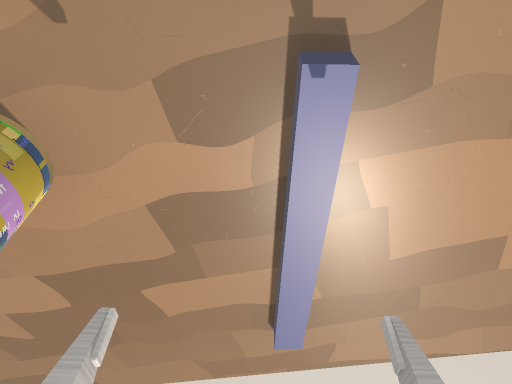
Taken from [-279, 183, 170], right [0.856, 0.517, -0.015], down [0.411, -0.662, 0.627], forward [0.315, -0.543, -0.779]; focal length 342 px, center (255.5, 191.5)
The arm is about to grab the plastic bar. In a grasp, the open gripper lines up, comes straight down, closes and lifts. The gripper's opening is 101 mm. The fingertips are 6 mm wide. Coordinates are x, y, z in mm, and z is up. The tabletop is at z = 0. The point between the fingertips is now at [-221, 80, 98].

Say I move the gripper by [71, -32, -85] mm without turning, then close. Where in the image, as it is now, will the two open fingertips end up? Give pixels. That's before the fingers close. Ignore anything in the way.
[245, 253] and [391, 257]

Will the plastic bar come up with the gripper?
Yes

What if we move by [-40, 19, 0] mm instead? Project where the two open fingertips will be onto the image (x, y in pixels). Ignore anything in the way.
[9, 243] and [331, 253]

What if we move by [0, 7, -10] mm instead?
[130, 280] and [387, 288]

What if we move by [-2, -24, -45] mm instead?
[128, 253] and [322, 259]

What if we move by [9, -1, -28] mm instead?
[156, 262] and [378, 269]

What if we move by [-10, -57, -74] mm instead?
[114, 244] and [274, 248]

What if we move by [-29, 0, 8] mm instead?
[24, 305] and [323, 314]
